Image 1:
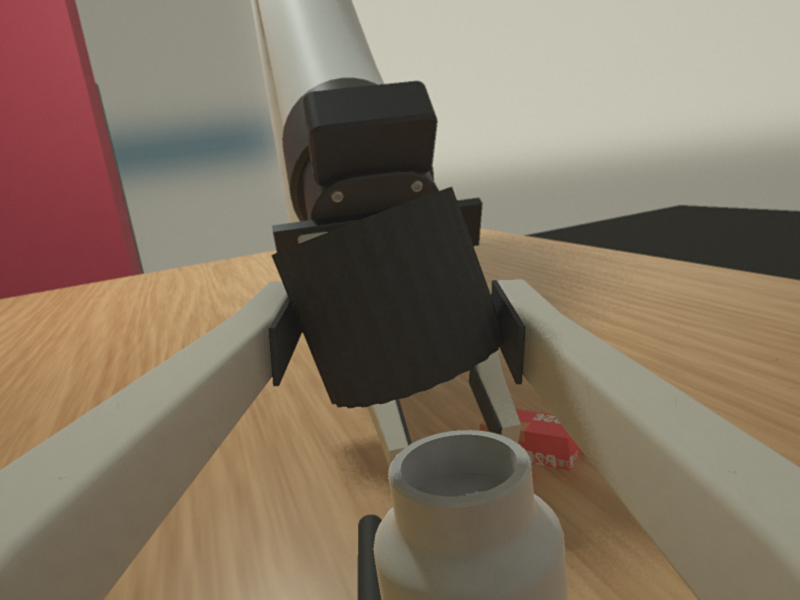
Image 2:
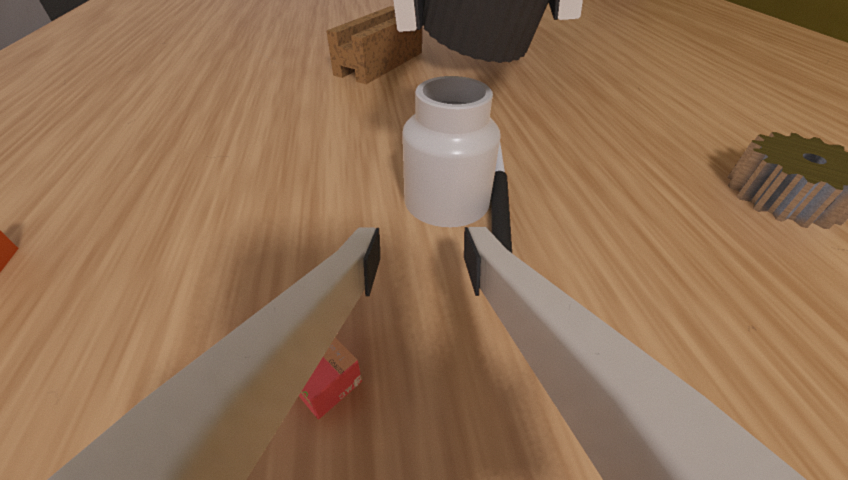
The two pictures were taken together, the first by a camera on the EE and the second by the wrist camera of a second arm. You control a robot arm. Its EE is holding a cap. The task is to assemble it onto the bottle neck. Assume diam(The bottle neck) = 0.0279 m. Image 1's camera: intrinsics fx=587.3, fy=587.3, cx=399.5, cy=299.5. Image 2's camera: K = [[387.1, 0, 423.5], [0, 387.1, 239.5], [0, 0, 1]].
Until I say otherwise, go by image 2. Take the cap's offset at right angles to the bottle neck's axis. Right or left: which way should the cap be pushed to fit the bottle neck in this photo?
It should be pushed to the left.

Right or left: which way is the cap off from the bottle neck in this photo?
It's off to the right.

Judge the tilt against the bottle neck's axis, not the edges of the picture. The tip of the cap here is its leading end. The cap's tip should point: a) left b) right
b

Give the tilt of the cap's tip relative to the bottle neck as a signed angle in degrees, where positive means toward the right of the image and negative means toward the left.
-13°

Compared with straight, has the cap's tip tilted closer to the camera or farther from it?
Farther from the camera.

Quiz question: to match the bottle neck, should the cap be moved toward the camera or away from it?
Away from it
